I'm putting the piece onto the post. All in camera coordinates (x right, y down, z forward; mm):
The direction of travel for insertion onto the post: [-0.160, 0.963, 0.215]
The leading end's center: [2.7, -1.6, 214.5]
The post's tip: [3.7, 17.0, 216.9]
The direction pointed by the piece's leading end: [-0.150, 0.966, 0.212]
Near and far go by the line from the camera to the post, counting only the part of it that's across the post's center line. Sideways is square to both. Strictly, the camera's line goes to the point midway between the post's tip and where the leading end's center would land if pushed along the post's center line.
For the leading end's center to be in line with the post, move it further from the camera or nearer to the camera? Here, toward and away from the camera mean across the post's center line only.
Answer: nearer

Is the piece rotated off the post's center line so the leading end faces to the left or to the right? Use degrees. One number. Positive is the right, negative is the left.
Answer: 0.6

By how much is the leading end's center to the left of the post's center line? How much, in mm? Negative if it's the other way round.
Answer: 4
